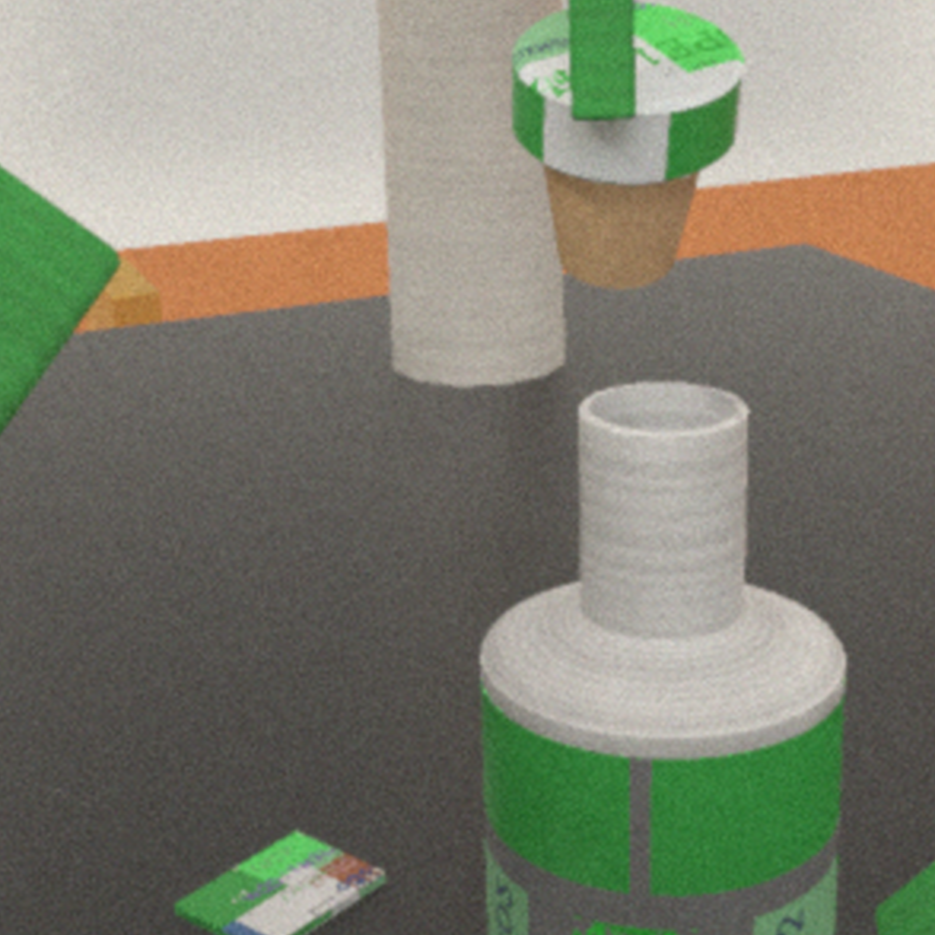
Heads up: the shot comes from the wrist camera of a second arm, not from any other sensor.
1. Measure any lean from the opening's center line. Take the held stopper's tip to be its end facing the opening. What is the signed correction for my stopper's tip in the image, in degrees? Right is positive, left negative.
3°
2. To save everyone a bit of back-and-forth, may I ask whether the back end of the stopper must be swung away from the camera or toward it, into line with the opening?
Away
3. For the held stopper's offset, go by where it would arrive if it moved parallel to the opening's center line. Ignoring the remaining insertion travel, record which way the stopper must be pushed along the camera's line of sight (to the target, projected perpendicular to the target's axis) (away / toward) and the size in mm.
Away, 5.1 mm
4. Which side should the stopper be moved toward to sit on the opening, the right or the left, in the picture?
right
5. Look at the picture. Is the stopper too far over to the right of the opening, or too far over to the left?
left
